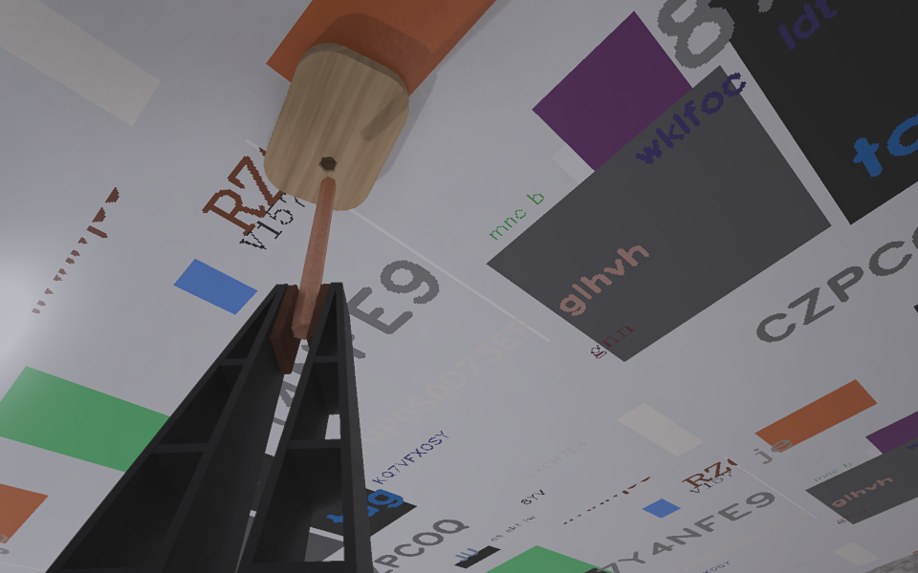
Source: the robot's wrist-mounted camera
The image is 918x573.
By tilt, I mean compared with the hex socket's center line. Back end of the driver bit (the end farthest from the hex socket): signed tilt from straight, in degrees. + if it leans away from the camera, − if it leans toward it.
-6°
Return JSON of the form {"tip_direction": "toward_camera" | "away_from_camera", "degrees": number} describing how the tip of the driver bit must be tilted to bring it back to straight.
{"tip_direction": "toward_camera", "degrees": 6}
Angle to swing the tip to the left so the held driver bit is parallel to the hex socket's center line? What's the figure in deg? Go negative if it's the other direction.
1
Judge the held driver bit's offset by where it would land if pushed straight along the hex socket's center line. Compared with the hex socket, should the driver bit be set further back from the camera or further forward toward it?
Further forward
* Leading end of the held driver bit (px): [328, 183]
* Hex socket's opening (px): [328, 164]
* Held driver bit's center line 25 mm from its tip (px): [322, 219]
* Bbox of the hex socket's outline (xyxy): [320, 157, 336, 170]
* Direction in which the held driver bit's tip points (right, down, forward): [-0.12, -0.56, 0.82]
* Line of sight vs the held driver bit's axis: 25°
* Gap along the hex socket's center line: 10 mm
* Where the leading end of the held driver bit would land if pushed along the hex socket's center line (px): [330, 167]
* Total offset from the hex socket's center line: 1 mm
